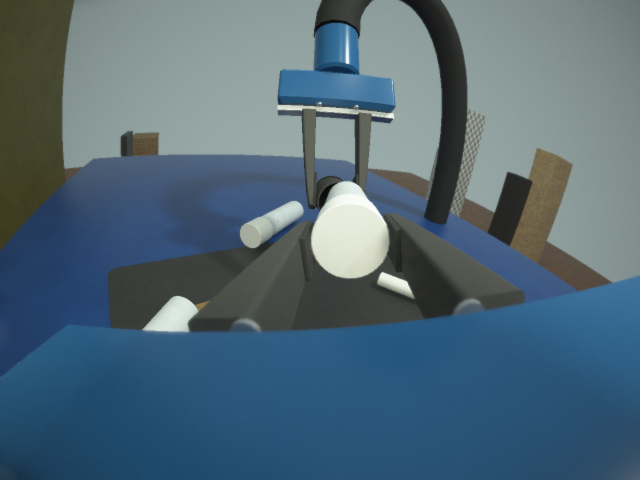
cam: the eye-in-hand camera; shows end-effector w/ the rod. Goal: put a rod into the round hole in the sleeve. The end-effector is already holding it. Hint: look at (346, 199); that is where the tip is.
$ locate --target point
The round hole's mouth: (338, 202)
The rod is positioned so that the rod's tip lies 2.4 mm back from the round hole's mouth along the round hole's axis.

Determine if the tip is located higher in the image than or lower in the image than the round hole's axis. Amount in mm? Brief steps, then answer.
Tip at (346, 199), round hole at (338, 202)
Gap along the axis ≈ 2.4 mm
Pushed straight in, it lands at (345, 199)
Its miss has a component of 3.0 px up in the image
Scale that way ≈ 1.22 px/mm
Offset = 3.0 / 1.22 = 2.5 mm
Answer: higher, 2.5 mm
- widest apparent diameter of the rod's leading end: 37 px
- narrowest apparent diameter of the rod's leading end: 36 px
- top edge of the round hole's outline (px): (338, 182)
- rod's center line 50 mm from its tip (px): (347, 210)
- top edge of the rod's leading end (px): (346, 181)
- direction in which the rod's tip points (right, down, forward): [0.07, -0.28, 0.96]
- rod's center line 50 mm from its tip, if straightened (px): (359, 210)
